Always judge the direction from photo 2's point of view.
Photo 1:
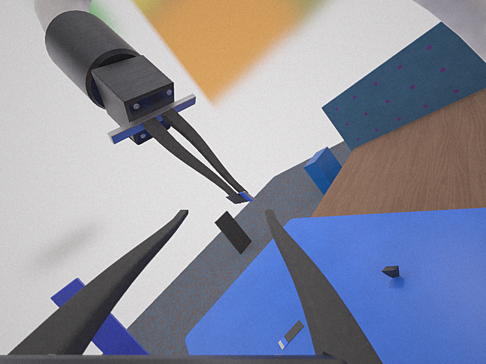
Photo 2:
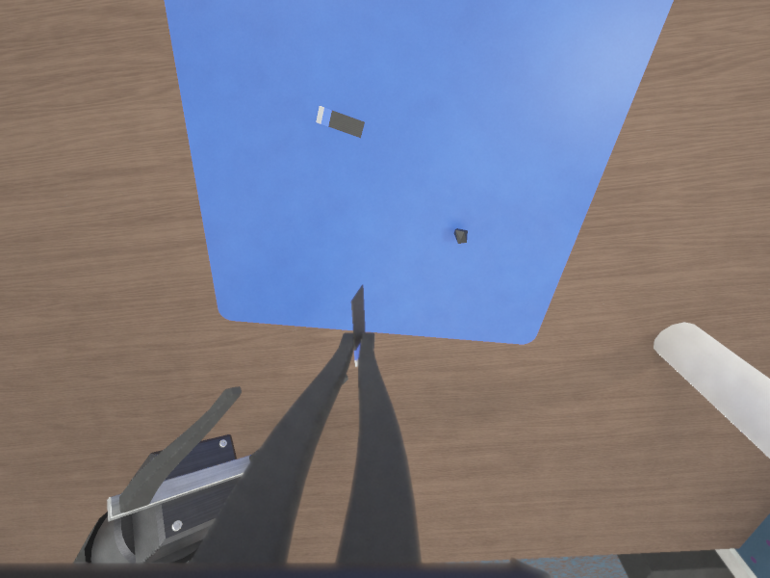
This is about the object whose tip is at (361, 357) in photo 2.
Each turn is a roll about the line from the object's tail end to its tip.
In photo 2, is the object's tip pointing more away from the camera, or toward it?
away
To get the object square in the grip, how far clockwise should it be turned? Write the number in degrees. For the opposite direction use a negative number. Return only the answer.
-18
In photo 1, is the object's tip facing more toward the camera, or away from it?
toward
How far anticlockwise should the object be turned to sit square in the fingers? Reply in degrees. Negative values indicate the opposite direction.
+18
